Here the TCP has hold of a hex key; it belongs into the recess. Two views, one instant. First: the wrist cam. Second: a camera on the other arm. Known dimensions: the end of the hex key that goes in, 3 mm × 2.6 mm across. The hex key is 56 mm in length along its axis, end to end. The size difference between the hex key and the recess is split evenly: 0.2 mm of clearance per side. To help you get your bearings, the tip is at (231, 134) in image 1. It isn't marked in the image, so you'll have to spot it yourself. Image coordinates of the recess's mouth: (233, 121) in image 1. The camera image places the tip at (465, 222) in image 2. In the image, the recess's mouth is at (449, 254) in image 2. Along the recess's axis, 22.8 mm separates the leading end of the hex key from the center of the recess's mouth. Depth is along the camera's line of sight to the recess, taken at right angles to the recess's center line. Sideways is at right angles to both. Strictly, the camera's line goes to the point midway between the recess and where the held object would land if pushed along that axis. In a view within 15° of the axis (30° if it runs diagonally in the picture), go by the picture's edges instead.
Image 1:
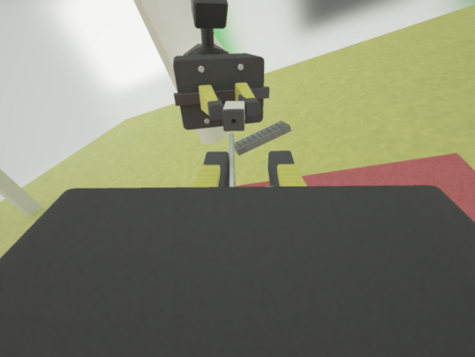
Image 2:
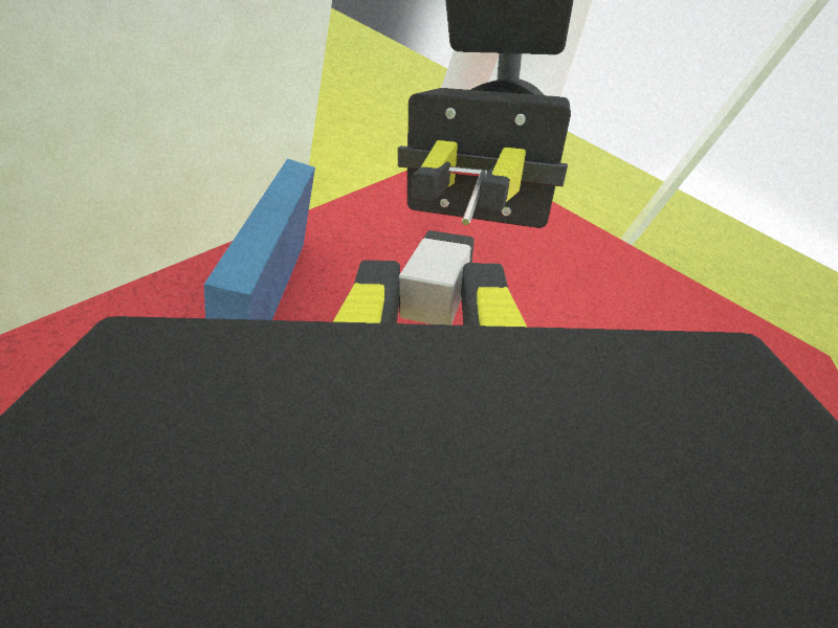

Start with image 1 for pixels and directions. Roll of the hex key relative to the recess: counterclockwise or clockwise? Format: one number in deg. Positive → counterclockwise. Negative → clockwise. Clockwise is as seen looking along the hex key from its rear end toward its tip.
0
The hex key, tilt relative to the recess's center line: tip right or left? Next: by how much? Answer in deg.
4° left
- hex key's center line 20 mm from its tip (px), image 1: (231, 150)
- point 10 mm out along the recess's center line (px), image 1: (232, 126)
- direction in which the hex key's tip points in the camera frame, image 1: [-0.05, -0.55, 0.83]
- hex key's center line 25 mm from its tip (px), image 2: (475, 196)
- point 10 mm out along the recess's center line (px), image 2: (456, 238)
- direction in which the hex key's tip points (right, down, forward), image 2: [-0.21, 0.58, -0.78]
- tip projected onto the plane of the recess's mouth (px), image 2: (449, 254)
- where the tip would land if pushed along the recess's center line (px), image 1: (233, 121)
